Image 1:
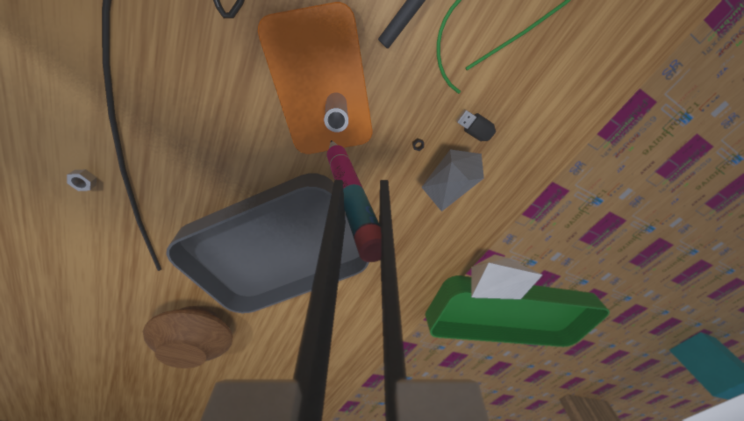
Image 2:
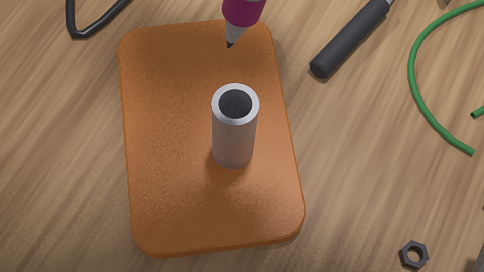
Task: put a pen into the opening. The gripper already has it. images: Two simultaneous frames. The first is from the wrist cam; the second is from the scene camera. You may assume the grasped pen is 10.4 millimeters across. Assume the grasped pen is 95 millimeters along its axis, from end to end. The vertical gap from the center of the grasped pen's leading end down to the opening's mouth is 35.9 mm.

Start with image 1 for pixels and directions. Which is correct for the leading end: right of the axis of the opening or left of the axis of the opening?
Left

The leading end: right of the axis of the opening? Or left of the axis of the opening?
Left

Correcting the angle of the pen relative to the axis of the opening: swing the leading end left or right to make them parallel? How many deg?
Right, 9°

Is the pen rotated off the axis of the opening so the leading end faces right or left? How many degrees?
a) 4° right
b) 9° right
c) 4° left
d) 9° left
d
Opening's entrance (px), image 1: (336, 120)
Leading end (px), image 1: (331, 141)
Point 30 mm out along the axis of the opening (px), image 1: (336, 137)
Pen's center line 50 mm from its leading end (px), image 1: (348, 184)
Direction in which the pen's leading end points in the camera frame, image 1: [-0.26, -0.56, 0.78]
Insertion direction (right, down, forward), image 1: [-0.10, -0.58, 0.81]
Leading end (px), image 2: (228, 47)
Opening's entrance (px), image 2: (235, 103)
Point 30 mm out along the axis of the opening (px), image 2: (238, 57)
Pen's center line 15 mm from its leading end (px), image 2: (238, 17)
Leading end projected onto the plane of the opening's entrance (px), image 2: (227, 103)
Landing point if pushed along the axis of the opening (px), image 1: (332, 120)

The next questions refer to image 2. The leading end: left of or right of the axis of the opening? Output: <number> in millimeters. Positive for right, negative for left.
-3

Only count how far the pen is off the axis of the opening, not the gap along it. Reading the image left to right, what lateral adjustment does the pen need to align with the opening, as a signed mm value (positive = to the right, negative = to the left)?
+3 mm
